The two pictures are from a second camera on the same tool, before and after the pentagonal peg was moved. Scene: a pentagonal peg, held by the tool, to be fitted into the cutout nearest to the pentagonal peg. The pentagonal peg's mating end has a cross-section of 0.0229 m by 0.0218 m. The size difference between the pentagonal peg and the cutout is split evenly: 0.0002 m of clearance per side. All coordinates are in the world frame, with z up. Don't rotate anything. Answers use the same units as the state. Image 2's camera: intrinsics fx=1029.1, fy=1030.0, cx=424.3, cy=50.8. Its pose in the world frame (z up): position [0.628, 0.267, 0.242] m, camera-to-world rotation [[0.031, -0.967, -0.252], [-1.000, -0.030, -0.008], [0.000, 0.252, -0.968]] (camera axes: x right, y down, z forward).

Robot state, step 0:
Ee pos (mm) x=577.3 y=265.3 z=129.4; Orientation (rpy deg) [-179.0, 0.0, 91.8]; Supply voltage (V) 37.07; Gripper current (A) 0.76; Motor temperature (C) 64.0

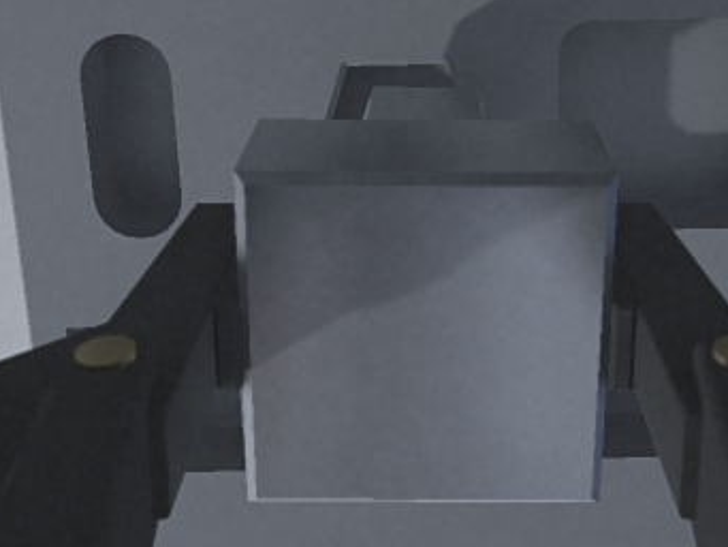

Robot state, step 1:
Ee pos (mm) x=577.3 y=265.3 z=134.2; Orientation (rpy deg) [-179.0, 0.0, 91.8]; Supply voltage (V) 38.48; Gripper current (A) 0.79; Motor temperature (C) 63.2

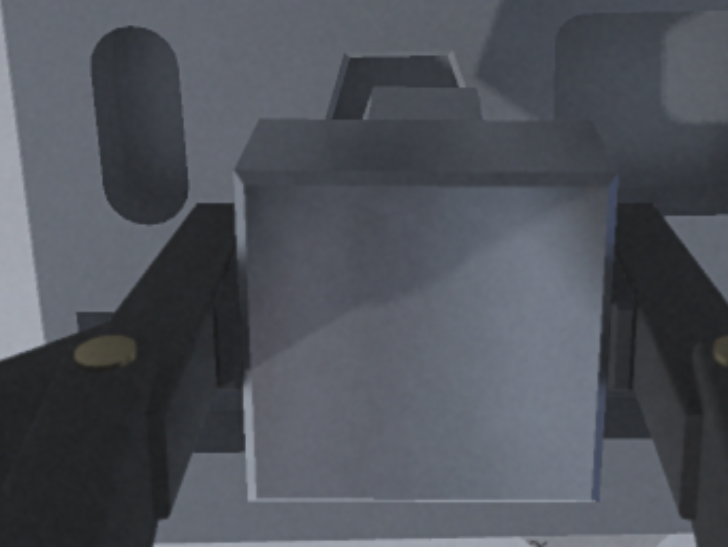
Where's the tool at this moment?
x=577.3 y=265.3 z=134.2

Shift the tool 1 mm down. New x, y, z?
x=577.3 y=265.3 z=133.2
